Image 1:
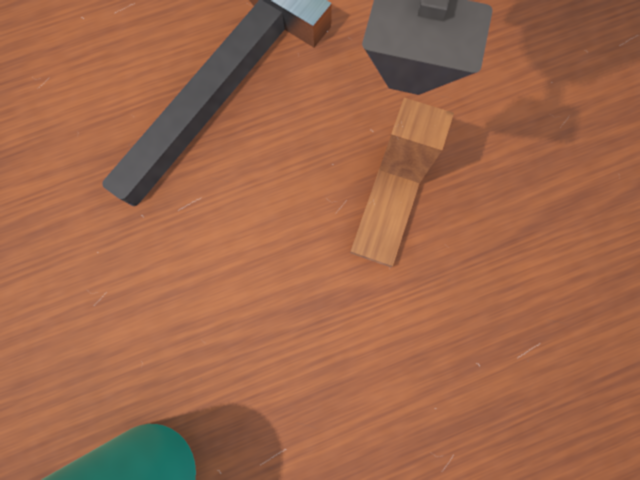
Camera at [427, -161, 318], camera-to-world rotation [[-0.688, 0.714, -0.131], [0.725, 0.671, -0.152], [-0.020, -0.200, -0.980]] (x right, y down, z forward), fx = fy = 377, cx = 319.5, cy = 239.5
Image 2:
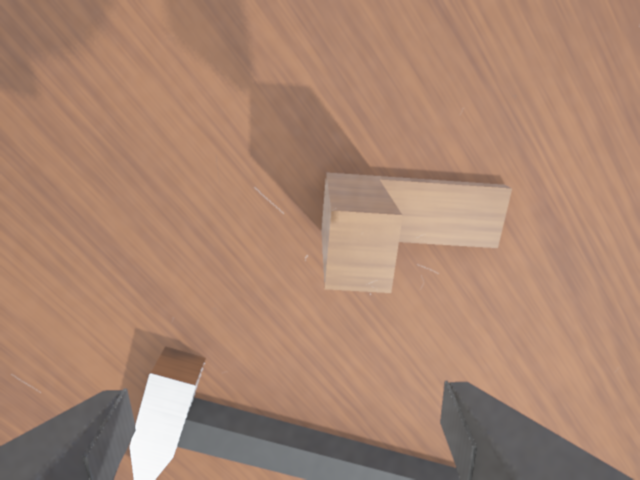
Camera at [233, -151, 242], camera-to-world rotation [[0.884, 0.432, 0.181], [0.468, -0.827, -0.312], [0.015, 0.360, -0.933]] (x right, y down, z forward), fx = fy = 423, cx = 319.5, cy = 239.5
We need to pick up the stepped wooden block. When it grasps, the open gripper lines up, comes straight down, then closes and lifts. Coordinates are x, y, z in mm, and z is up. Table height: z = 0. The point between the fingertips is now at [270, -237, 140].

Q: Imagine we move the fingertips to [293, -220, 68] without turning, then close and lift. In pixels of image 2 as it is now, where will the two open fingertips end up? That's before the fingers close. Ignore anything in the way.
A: [257, 285] and [461, 281]

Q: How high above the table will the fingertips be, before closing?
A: 68 mm

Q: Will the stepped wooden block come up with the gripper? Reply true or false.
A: true
